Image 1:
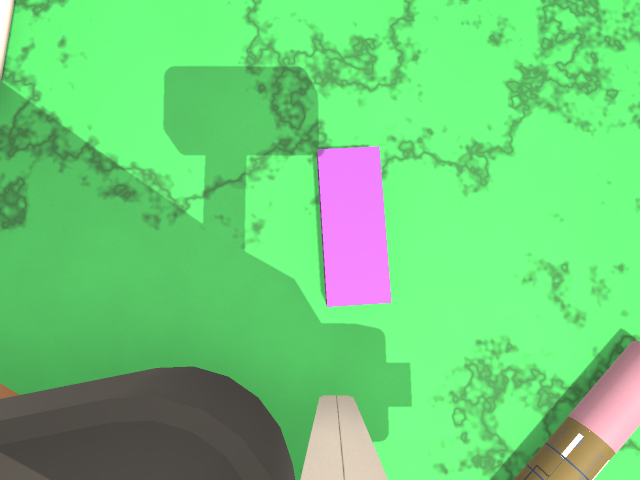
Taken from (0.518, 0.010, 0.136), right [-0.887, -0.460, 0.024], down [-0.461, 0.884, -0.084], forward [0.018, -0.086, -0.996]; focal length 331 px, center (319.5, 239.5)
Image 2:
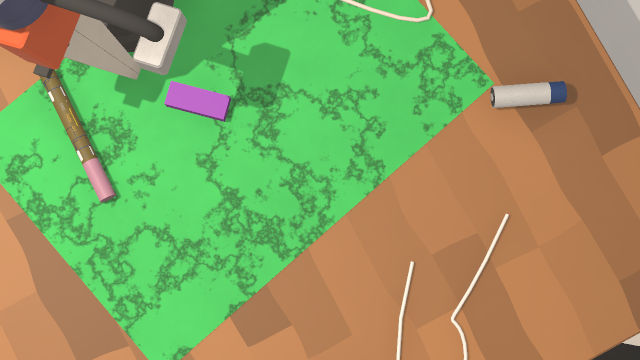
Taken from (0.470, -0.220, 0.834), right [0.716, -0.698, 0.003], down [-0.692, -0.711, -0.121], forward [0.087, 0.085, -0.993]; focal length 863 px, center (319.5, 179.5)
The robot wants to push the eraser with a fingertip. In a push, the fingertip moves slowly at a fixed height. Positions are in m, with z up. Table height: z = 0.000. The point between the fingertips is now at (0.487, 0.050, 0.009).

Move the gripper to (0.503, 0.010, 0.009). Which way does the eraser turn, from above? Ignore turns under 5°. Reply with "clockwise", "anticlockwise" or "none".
none
